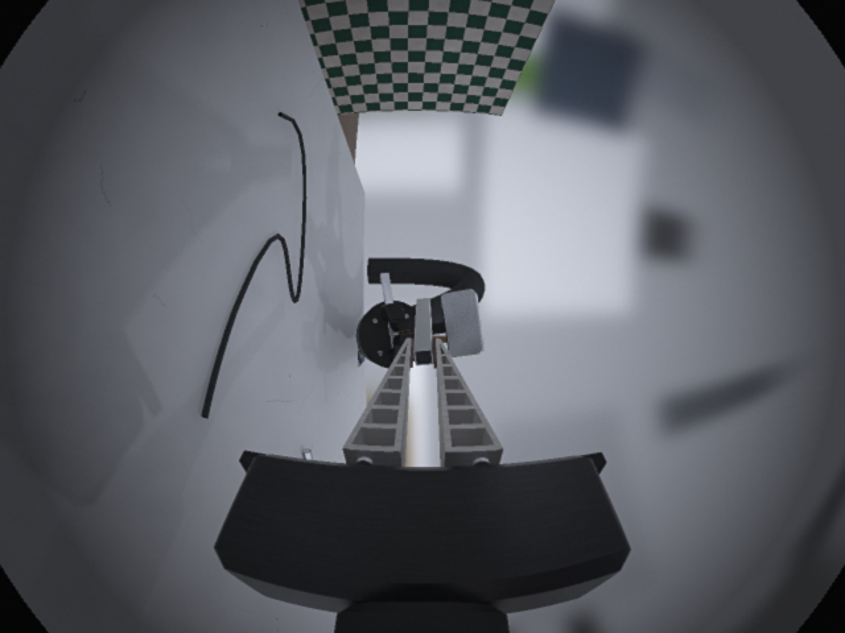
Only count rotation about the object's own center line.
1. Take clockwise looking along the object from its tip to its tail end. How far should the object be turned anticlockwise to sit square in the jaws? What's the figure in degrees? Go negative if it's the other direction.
6
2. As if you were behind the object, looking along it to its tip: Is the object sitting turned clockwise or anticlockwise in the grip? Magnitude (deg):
anticlockwise, 6 deg
